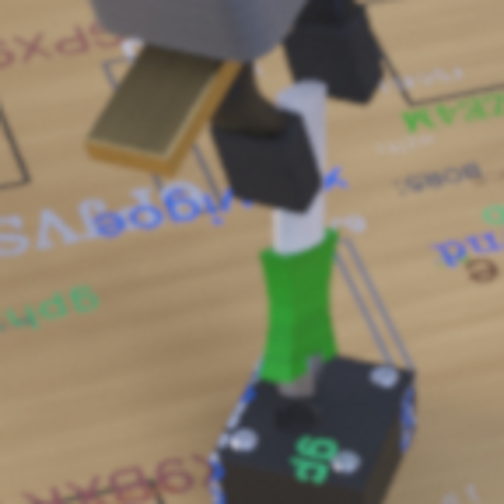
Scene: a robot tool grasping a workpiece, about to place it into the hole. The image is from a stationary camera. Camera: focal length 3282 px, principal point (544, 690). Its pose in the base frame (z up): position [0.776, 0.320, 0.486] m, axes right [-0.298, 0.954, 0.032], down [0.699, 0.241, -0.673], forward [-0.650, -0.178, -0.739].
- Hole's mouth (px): (297, 418)
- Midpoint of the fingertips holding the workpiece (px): (309, 136)
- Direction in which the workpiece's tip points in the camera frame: [-0.04, 0.89, 0.45]
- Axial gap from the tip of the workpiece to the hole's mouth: 5.1 mm
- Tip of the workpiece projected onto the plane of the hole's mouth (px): (299, 407)
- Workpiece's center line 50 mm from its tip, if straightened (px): (292, 201)
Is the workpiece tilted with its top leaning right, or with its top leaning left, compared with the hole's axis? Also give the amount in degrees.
Right, 2°
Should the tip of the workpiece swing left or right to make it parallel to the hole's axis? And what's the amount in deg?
Right, 2°
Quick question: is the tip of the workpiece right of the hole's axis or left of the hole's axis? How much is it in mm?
Right, 0.5 mm
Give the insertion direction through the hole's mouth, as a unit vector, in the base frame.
[0.00, 0.00, -1.00]
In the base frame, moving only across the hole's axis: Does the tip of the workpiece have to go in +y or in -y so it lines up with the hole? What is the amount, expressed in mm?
+y, 0.8 mm
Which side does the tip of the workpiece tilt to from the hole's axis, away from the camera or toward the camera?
Toward
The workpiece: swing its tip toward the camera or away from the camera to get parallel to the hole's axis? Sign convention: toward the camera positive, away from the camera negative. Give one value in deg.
-21
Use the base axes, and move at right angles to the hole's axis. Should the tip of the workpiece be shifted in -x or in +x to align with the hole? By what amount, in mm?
+x, 3.3 mm
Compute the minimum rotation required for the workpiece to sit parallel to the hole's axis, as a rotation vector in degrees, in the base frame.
[-6, 20, 0]
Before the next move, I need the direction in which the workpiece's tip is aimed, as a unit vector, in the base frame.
[0.35, 0.10, -0.93]
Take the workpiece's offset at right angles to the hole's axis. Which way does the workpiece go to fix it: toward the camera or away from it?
Toward the camera, 3.4 mm.
